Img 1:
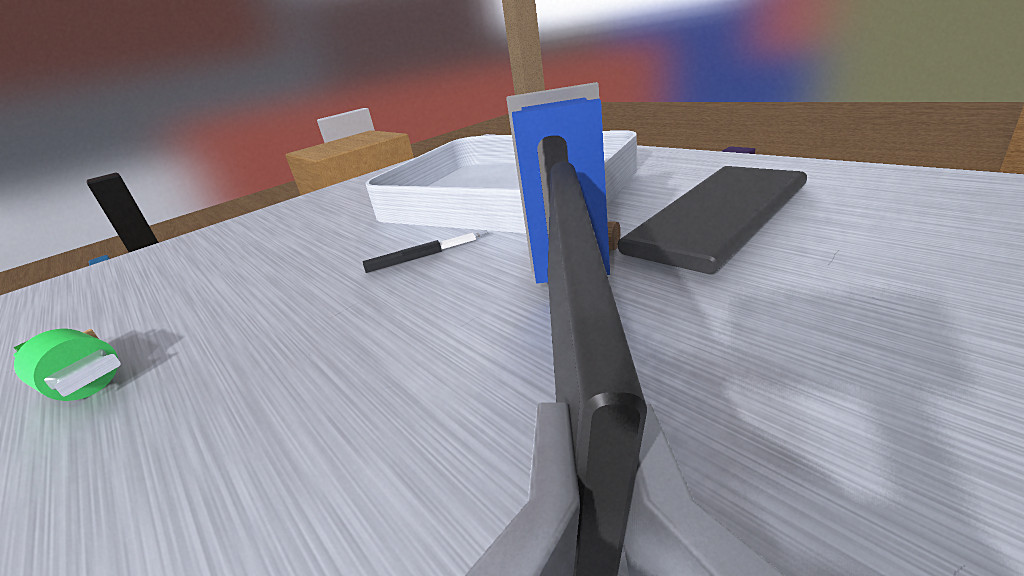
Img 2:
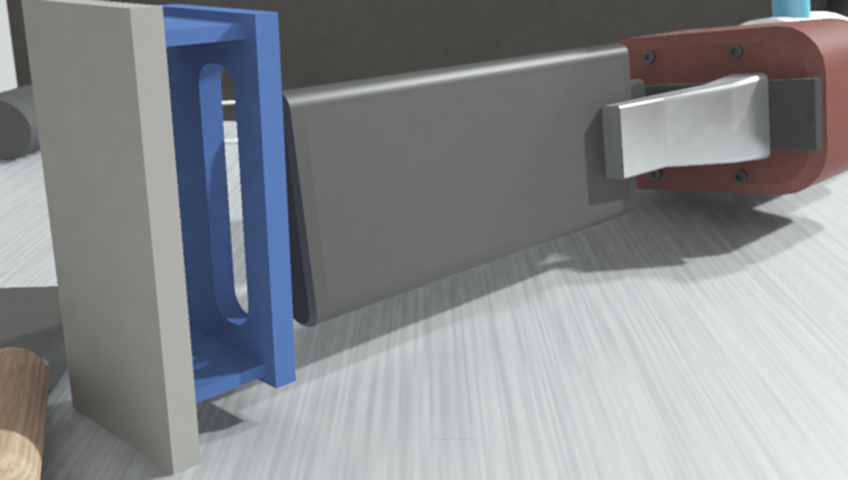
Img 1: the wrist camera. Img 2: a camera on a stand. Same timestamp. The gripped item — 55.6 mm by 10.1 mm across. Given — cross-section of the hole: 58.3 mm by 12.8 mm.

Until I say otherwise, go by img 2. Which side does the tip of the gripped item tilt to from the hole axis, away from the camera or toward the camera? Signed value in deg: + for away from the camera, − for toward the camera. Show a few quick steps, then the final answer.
Tip at [286, 213]
50 mm back along its center line: [435, 175]
If it were straight, that would be at [434, 175]
The difference has a component of 0.9 px toward the camera
At about 2.65 px/mm, that's 0.9 / 2.65 = 0.3 mm
Its back end leans asin(0.3 / 50) = 0° that way
Final answer: 0
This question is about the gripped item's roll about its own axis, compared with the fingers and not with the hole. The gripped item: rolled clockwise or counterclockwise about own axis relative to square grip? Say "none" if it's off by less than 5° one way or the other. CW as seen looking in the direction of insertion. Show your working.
Across its tip, its midline runs from [270, 98] to [300, 322]
Square in the fingers, that would run from [270, 98] to [300, 322]
So it's rolled about 0°
Final answer: none
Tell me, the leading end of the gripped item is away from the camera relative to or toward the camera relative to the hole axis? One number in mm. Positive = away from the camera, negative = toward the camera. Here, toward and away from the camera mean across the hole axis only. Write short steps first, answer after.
Img 2: tip at [286, 213], hole at [244, 193]
Img 1: tip at [560, 224], hole at [558, 201]
Let g be the gap along the axis, d the offset away from img 2's camera, and s the offset downward in img 2
s ≈ 6.5 mm
In img 2 it looks 8.1 mm out along the axis: 0.83 g - 0.56 d + 0.01 s = 8.1
In img 1 it looks -0.7 mm across the axis (right is positive): 0.93 d - 0.38 s = -0.7
Solving: g = 11.0 mm, d = 1.9 mm
Final answer: 1.9
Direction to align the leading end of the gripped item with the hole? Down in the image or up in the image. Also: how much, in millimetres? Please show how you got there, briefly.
Tip at [286, 213], hole at [244, 193]
Gap along the axis ≈ 10.9 mm
Pushed straight in, it lands at [247, 223]
Its miss has a component of 29.3 px down in the image
Scale that way ≈ 4.5 px/mm
Offset = 29.3 / 4.5 = 6.5 mm
Final answer: up, 6.5 mm
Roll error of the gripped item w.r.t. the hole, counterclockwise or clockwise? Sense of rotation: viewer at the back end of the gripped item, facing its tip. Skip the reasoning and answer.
clockwise
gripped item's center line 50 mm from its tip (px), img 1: [568, 279]
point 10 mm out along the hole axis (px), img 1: [559, 209]
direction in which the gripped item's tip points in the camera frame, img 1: [0.03, -0.50, 0.87]
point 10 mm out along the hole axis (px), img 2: [280, 185]
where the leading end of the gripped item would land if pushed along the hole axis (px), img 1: [558, 215]
